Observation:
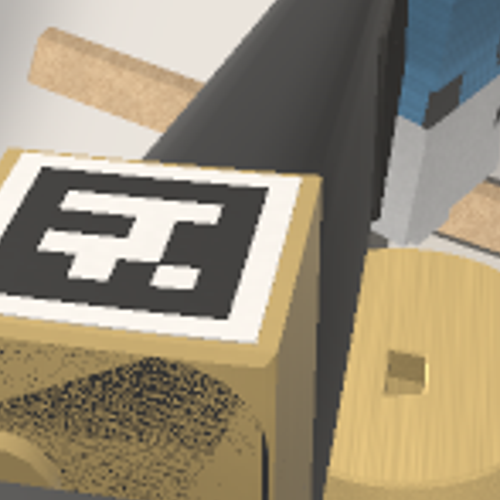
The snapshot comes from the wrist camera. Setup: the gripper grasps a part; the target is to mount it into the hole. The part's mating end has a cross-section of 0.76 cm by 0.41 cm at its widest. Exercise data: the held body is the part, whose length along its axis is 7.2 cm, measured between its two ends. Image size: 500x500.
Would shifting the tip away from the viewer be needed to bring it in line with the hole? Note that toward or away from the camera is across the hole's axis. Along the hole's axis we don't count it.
yes
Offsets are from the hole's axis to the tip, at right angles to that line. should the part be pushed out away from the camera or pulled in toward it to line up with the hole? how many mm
pushed out away from the camera, 5 mm
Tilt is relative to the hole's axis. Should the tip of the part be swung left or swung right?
It should be swung right.
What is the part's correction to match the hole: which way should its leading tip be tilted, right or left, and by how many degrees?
Right, 6 degrees
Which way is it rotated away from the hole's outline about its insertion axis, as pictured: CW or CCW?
CW
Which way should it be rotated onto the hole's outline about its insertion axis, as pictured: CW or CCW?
CCW
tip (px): (418, 225)
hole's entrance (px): (406, 372)
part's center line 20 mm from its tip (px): (446, 84)
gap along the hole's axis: 28 mm
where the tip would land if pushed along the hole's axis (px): (406, 399)
